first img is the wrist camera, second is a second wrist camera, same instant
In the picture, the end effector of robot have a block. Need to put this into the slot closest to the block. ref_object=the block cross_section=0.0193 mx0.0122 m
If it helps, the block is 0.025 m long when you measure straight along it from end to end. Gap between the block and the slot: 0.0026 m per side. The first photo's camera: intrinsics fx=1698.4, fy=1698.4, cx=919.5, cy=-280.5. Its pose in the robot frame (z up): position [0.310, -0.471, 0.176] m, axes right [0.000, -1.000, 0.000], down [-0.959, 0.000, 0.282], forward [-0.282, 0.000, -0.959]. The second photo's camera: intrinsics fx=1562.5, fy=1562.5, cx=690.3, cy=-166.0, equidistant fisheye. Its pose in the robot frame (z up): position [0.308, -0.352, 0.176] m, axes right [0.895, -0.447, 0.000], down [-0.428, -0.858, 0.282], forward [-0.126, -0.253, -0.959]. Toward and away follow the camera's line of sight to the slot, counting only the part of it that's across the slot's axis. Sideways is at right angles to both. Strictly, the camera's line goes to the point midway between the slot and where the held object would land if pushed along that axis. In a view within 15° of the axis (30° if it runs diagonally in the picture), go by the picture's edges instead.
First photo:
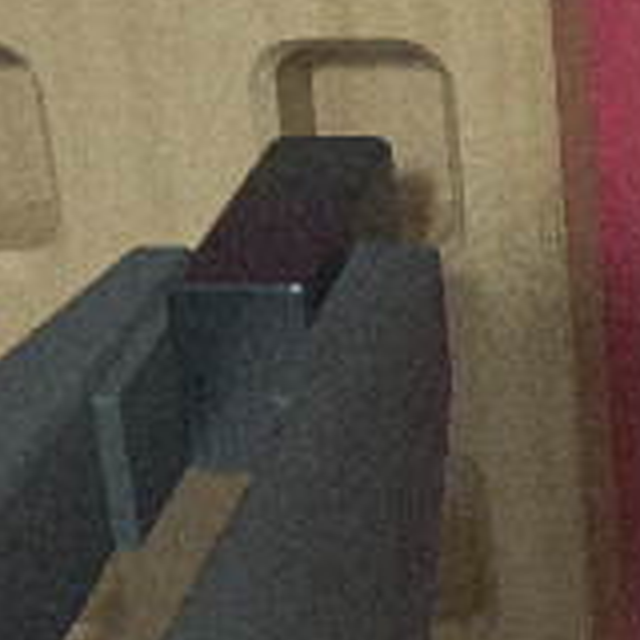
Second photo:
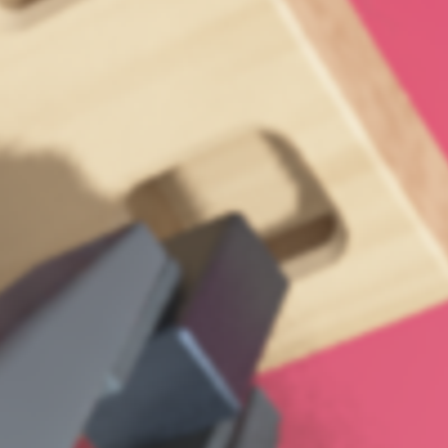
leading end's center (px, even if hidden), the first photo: (339, 220)
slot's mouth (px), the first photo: (359, 161)
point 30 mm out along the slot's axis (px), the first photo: (251, 342)
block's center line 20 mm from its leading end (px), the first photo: (266, 348)
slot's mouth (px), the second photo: (224, 223)
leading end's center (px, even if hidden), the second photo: (202, 274)
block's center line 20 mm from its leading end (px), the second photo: (152, 373)
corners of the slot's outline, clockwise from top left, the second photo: (108, 200), (268, 128), (345, 245), (185, 310)
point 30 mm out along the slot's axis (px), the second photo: (152, 365)
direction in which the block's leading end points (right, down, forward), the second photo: [0.00, -0.29, 0.96]
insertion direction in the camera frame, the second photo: [0.00, -0.28, 0.96]
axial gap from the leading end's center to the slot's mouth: 9.7 mm
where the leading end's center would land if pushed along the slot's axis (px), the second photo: (224, 232)
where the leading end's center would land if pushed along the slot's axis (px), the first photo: (369, 168)
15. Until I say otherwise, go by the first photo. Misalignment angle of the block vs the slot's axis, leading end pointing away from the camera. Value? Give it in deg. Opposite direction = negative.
0
